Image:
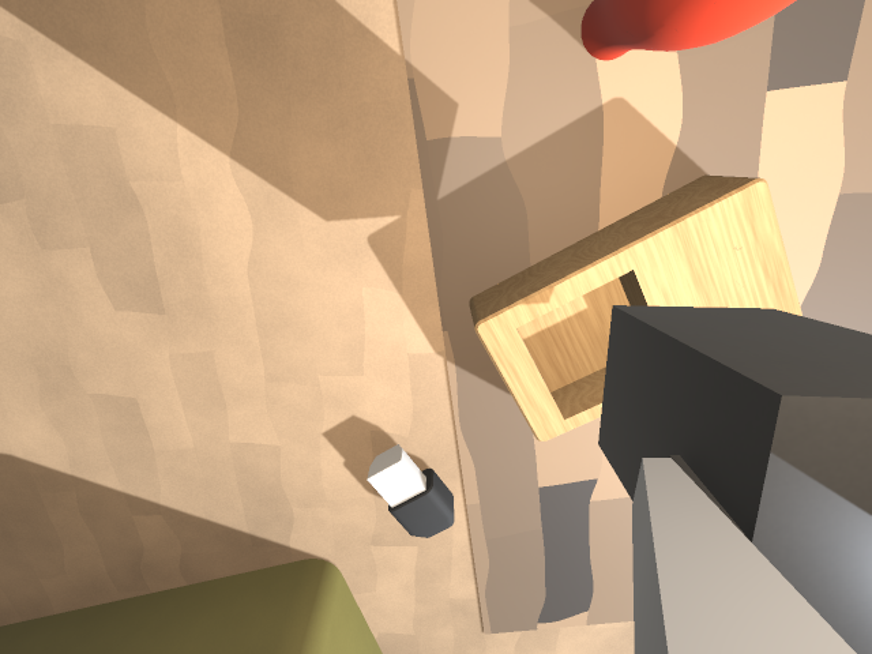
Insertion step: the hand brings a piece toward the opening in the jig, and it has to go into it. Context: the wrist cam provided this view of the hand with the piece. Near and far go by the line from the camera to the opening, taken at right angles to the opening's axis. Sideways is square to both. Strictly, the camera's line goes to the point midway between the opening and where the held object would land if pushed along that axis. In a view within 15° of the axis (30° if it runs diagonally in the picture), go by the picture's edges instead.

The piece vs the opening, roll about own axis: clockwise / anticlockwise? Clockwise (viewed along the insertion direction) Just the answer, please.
Clockwise

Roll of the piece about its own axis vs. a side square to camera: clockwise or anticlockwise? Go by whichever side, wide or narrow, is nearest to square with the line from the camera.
Anticlockwise

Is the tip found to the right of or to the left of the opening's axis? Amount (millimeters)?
Right, 10.1 mm

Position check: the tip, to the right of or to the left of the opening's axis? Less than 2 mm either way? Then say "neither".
Right

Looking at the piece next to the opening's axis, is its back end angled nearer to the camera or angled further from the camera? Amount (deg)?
Nearer, 9°

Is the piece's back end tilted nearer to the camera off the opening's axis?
Yes

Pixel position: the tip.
[680, 379]

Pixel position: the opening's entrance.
[596, 350]

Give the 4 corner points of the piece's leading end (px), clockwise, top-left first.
[612, 305], [772, 308], [745, 450], [598, 444]

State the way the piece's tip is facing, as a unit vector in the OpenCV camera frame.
[0.07, -0.22, 0.97]

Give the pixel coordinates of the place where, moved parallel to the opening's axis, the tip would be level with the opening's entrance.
[630, 334]

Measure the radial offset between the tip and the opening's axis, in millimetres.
10.7 mm
